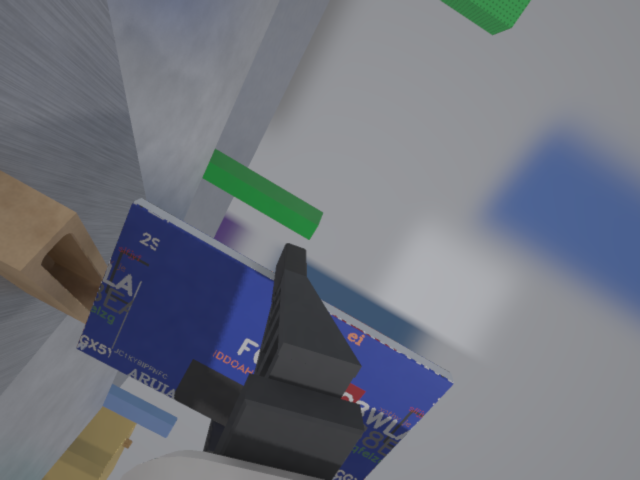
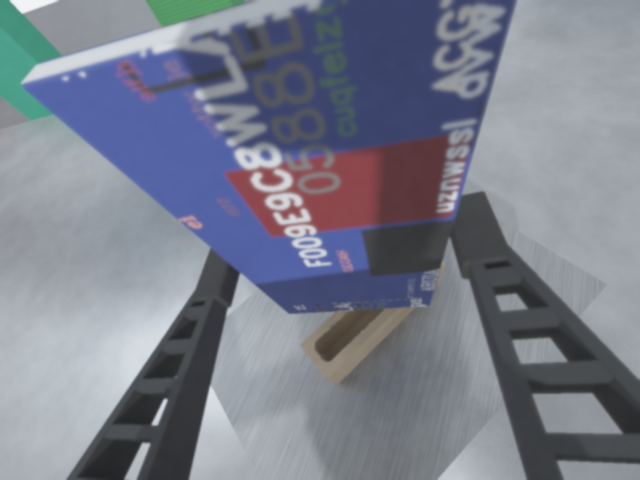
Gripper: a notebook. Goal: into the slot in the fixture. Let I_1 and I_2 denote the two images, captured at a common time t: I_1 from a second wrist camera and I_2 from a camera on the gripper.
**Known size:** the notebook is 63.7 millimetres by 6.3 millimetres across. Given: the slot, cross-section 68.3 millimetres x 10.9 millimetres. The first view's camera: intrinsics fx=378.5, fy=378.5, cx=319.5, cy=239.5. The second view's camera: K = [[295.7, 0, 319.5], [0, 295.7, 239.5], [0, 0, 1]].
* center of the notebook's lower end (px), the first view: (106, 278)
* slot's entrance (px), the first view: (84, 282)
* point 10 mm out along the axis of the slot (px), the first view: (110, 296)
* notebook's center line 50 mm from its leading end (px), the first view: (237, 349)
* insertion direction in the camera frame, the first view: [-0.86, -0.50, -0.09]
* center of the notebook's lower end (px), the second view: (355, 303)
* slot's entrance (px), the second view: (373, 303)
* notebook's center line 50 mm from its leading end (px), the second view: (334, 255)
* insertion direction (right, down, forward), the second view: [0.23, 0.48, 0.84]
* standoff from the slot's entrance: 7 mm
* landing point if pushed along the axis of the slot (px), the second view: (357, 308)
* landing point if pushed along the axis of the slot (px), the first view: (86, 267)
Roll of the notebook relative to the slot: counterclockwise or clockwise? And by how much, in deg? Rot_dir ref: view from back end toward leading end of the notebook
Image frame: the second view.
clockwise, 40 degrees
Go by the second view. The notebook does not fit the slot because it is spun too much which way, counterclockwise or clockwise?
clockwise
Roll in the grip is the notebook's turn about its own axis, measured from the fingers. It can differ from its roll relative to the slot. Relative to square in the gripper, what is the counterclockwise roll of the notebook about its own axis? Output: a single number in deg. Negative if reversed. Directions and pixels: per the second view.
-1
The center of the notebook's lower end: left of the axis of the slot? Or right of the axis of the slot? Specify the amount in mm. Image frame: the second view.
left, 8 mm
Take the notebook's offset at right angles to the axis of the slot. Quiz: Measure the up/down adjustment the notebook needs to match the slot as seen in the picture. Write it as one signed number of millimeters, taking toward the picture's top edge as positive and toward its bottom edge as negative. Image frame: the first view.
-4 mm
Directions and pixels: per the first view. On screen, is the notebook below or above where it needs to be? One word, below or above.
above
